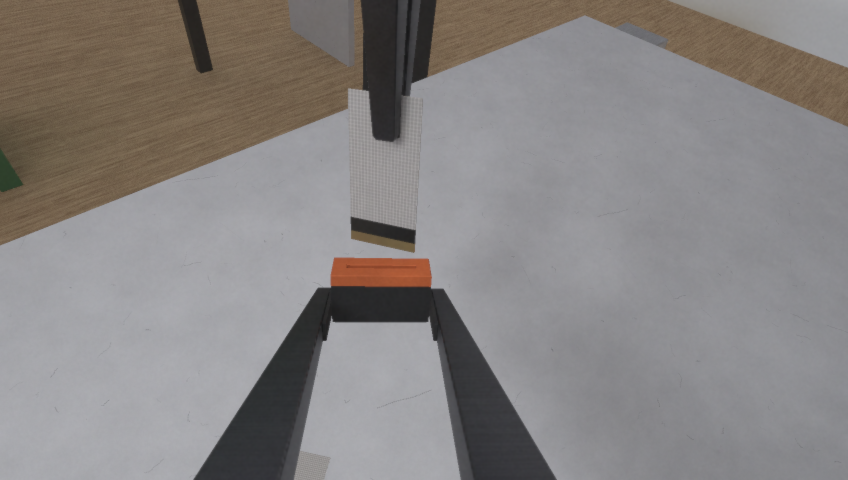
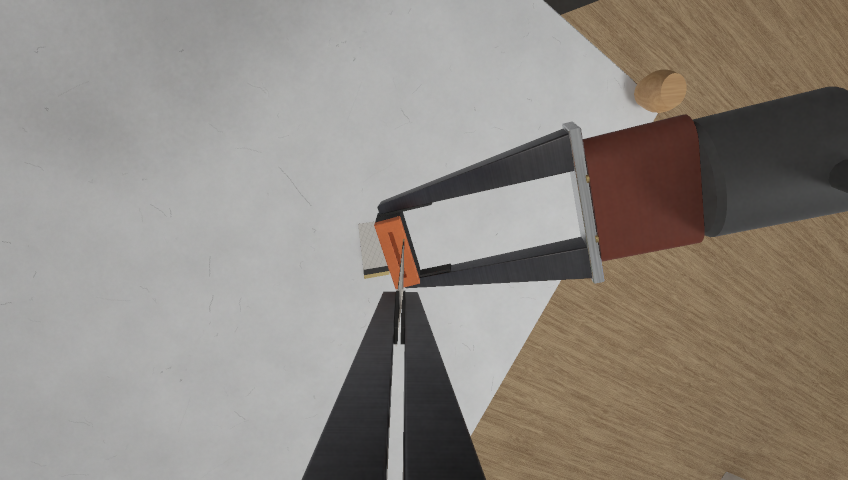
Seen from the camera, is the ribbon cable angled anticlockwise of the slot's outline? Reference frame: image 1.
No
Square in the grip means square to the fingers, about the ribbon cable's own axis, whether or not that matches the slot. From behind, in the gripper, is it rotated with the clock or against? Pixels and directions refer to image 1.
with
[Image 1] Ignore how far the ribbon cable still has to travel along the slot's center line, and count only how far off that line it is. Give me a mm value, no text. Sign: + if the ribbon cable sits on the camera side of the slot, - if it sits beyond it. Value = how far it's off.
2.7
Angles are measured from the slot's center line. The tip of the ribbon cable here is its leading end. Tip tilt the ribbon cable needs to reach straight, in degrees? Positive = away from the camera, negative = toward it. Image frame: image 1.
-2°
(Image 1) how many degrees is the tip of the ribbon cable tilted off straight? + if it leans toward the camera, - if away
-2°
